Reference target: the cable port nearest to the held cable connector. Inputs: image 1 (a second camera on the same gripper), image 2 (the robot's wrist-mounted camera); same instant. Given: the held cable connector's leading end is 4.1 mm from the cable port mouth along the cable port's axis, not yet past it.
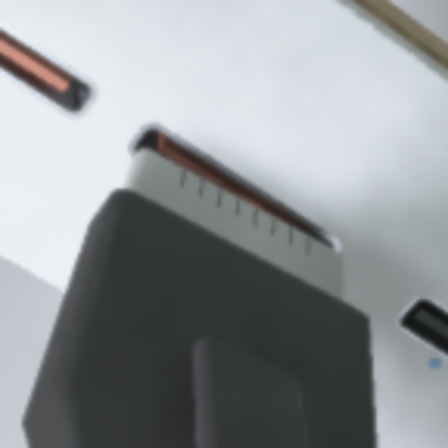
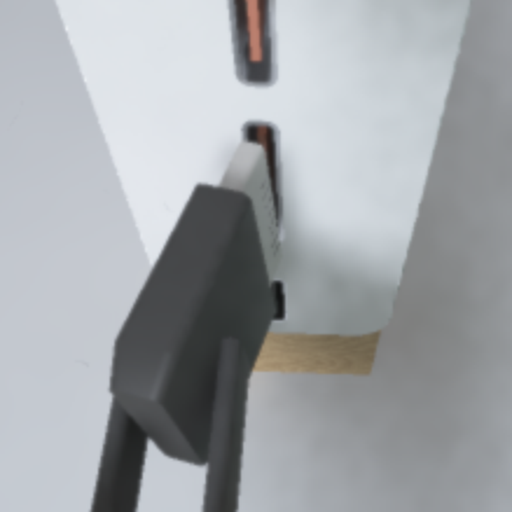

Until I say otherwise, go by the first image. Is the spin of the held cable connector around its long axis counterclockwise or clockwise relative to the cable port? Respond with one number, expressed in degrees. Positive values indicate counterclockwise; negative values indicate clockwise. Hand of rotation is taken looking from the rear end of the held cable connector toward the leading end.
+4
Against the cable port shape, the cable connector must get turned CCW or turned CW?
CW
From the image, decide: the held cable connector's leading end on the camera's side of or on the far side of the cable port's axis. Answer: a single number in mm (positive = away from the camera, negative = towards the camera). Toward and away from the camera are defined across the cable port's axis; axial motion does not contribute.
0.0
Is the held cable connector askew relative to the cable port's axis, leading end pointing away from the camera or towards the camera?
Towards
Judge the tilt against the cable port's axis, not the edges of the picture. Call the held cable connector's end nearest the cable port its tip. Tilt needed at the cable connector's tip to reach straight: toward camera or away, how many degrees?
Away, 12°
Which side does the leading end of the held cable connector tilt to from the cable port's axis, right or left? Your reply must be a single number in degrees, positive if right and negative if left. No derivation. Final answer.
+10
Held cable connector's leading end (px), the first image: (238, 212)
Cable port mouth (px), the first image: (236, 199)
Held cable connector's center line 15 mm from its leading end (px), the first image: (229, 289)
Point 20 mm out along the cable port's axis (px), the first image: (247, 272)
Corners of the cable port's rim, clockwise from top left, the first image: (150, 124), (338, 245), (317, 269), (130, 150)
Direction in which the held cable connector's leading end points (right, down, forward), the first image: [0.14, -0.57, 0.81]
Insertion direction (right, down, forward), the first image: [0.00, -0.37, 0.93]
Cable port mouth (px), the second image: (264, 189)
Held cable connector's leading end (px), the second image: (263, 205)
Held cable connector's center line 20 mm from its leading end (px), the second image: (225, 290)
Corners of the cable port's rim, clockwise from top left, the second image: (245, 123), (274, 125), (279, 241), (257, 240)
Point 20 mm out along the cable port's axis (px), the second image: (257, 274)
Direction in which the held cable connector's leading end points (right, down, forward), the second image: [0.27, -0.85, 0.46]
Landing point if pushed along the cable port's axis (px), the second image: (264, 189)
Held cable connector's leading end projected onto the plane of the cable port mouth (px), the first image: (236, 199)
